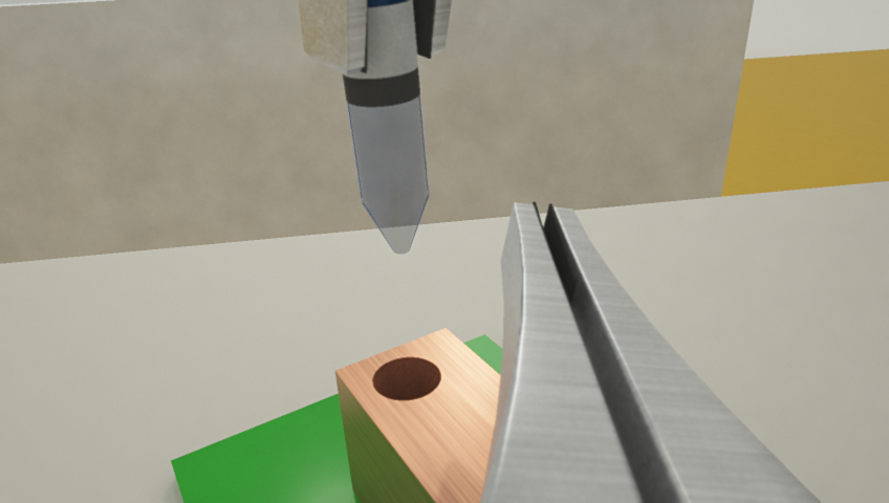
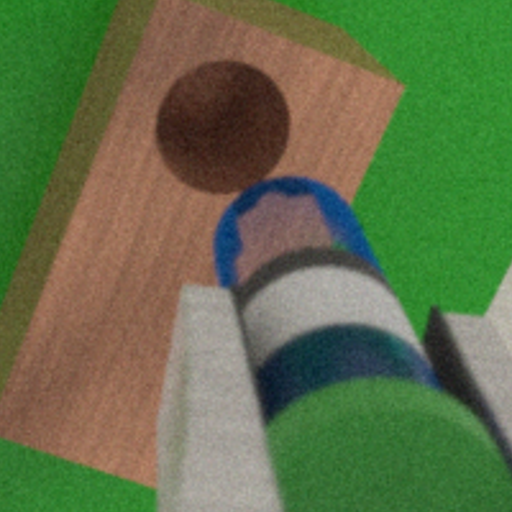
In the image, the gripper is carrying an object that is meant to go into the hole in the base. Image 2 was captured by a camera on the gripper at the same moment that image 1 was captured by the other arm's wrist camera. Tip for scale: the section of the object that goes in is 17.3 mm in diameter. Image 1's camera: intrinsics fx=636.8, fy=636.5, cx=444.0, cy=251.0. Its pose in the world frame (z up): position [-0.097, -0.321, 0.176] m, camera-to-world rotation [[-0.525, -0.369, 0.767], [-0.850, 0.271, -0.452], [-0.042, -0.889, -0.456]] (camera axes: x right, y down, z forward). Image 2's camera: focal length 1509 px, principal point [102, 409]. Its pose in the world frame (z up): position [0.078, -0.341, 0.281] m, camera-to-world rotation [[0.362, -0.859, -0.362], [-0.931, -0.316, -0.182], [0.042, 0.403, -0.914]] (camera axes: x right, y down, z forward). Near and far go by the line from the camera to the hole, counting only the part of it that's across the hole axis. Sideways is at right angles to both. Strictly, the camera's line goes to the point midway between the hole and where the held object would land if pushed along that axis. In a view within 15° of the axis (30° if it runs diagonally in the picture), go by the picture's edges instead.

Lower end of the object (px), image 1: [401, 250]
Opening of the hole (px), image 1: [407, 377]
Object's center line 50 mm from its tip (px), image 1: [379, 59]
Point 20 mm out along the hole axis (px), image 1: [402, 320]
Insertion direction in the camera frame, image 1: [0.04, 0.89, 0.46]
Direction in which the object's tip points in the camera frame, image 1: [0.07, 0.87, 0.50]
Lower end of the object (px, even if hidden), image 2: [274, 209]
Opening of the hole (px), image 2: [222, 128]
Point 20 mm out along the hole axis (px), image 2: [239, 162]
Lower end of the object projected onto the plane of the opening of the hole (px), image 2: [233, 131]
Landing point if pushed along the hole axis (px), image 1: [411, 375]
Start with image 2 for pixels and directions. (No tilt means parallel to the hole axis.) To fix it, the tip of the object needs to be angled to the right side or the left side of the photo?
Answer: It needs to be angled to the left side.
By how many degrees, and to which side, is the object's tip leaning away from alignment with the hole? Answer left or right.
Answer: 2.8 degrees, right
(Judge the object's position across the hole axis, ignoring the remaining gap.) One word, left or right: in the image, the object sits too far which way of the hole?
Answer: right
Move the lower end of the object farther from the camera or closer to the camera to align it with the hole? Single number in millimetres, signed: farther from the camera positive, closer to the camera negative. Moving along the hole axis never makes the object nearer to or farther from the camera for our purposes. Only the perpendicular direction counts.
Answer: -1.2
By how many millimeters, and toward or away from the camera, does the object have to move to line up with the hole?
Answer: 1.2 mm toward the camera.
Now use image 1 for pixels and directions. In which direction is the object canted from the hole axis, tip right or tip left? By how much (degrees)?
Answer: Right, 1.8°
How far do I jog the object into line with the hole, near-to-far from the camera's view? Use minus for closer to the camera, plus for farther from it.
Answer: -0.9 mm
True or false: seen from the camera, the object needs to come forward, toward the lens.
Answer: True
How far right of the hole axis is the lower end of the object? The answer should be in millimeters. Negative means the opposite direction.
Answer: 1.5
